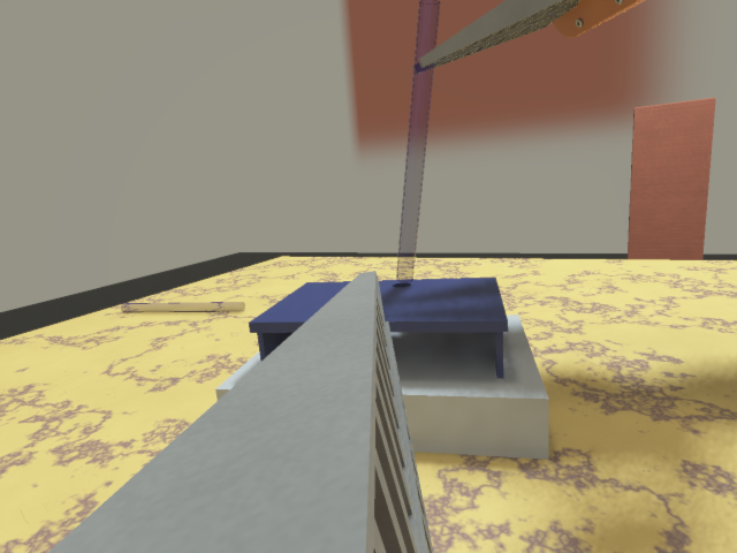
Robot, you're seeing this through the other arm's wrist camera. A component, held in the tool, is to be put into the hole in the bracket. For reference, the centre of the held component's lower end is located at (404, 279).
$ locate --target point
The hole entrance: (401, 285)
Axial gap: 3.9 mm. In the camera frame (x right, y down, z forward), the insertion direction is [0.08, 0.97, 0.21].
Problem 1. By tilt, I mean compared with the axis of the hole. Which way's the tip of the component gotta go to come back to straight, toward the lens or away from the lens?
Toward
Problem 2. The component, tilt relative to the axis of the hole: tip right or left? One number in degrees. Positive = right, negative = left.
-8
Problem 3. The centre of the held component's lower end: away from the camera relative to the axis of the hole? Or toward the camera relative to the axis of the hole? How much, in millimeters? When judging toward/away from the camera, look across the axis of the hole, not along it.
Unclear from this view: somewhere between 8.0 mm toward and 6.0 mm away. A closer look or another angle would help.
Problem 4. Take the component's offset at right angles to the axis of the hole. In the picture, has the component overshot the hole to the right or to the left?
It has overshot to the right.
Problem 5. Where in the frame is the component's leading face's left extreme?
(396, 279)
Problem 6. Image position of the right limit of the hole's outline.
(411, 284)
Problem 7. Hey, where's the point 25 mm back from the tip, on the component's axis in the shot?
(408, 240)
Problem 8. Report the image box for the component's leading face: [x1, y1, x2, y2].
[396, 276, 413, 282]
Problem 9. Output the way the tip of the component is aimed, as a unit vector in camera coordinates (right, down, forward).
[-0.06, 0.94, 0.35]
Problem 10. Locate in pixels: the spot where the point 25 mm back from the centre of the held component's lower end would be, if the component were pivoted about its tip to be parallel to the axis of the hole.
(401, 239)
